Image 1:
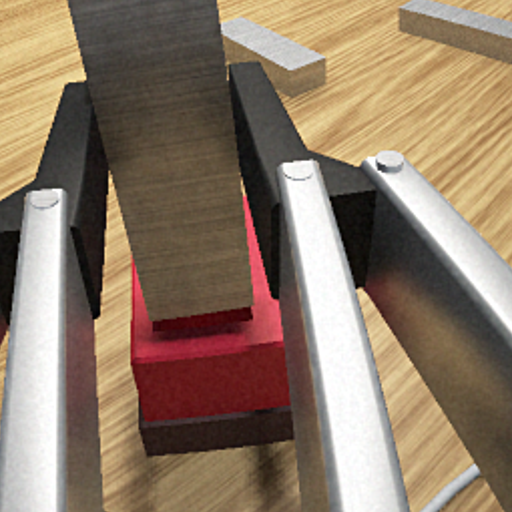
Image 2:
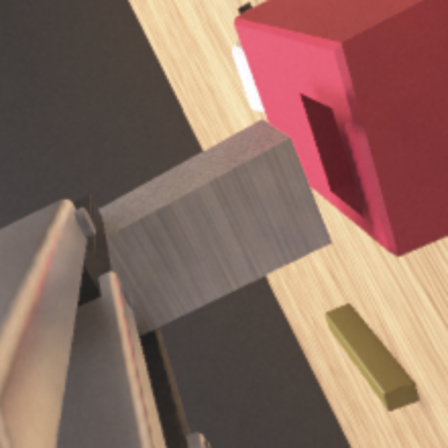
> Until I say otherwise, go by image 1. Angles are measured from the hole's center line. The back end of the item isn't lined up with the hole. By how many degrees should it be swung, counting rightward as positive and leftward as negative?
+2°

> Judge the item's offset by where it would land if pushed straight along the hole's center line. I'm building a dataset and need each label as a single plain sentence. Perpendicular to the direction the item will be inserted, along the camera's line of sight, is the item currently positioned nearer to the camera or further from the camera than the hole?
It is positioned nearer to the camera.

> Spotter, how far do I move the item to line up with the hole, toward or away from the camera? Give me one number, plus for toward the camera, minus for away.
-4.5 mm

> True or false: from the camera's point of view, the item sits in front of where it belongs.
True
